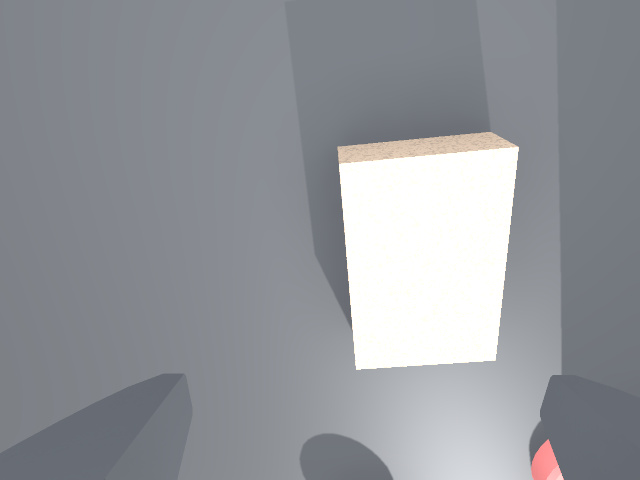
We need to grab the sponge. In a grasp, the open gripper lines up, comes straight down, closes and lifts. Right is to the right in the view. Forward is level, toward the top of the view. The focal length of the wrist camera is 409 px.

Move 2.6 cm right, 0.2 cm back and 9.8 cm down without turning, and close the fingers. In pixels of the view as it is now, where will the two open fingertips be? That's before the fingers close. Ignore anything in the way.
[304, 241] and [500, 241]

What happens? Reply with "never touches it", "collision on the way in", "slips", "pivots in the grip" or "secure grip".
secure grip
